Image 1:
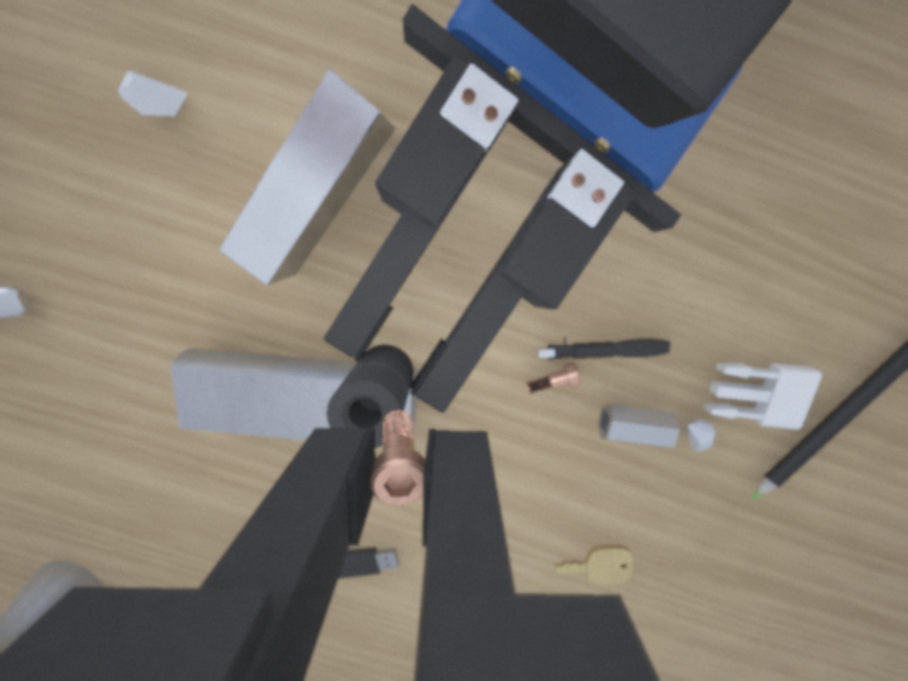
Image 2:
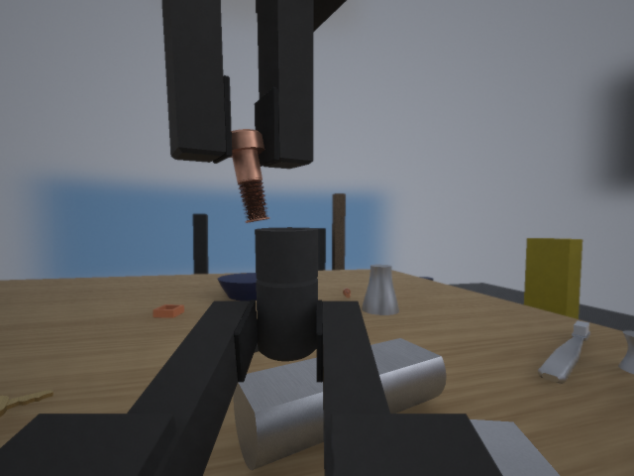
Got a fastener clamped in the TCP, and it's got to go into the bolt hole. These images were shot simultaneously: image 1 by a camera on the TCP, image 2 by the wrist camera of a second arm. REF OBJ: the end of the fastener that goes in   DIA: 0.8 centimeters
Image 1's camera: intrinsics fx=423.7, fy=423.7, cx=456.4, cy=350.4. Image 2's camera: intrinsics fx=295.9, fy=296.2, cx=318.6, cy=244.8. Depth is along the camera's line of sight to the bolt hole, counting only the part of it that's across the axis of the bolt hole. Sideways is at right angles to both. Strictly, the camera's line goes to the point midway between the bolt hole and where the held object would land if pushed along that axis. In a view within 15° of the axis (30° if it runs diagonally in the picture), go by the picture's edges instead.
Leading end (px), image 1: (397, 421)
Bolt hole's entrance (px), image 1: (363, 415)
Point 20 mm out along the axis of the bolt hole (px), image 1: (346, 451)
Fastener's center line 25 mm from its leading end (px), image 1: (399, 481)
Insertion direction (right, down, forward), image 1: [-0.01, -0.26, 0.96]
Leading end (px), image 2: (257, 221)
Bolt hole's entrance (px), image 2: (286, 229)
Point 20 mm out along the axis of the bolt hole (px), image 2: (285, 166)
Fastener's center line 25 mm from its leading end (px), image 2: (241, 139)
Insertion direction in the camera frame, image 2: [0.00, 0.99, 0.12]
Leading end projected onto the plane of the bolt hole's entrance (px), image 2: (258, 230)
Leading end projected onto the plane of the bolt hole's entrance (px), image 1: (399, 417)

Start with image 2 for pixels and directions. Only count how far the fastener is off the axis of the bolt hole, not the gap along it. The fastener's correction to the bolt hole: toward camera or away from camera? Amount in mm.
Away from camera, 4 mm.

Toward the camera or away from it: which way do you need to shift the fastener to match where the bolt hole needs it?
Away

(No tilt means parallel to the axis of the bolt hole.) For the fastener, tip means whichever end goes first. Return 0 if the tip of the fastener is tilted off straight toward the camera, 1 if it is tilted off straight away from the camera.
0

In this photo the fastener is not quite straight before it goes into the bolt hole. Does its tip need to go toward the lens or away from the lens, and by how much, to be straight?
Away from the lens, 2°

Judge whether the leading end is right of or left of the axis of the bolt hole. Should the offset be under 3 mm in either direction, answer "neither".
Left

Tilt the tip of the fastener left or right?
Left

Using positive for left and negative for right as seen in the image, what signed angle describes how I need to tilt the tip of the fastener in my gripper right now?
10°
